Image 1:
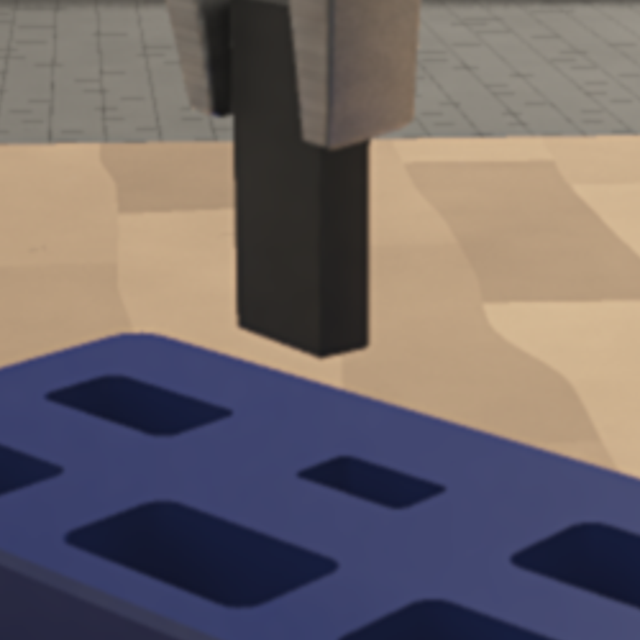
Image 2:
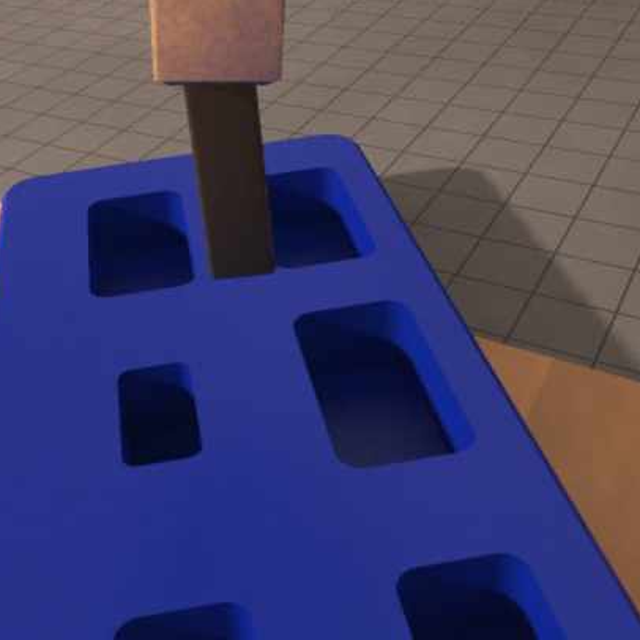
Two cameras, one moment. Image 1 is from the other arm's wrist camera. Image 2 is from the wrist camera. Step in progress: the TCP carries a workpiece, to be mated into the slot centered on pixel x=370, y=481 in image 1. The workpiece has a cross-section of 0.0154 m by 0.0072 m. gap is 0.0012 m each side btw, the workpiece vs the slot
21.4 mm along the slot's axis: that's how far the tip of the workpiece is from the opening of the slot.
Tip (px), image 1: [302, 338]
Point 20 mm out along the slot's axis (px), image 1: [369, 323]
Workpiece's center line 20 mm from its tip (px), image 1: [300, 161]
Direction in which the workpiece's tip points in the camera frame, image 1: [-0.04, 0.93, 0.36]
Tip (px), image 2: [241, 241]
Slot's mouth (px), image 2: [157, 411]
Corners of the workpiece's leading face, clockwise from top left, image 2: [214, 213], [266, 208], [272, 273], [214, 279]
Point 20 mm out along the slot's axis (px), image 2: [135, 276]
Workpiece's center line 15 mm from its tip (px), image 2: [227, 126]
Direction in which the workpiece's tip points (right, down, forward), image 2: [0.12, 0.88, 0.46]
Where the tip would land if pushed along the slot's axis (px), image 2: [256, 385]
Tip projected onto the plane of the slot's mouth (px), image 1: [306, 515]
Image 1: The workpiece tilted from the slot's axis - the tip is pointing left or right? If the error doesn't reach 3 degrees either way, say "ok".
ok
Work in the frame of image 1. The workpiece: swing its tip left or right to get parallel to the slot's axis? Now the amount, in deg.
Right, 1 degree
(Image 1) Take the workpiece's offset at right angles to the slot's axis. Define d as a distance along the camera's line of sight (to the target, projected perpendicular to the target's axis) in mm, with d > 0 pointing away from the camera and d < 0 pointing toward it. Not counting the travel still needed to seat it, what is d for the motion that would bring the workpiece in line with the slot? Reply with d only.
10.4
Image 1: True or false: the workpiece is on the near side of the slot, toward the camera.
True
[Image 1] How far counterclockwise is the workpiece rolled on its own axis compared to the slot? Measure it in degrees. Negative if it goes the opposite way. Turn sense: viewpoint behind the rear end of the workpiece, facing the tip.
-7
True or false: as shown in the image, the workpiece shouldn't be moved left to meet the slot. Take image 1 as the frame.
True
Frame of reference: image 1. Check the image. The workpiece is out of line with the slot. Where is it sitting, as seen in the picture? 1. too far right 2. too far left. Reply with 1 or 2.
2
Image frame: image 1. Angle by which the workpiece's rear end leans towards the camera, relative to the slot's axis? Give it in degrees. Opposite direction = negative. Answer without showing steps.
-1
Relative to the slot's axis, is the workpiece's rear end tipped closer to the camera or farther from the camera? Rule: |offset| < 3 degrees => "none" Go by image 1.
none
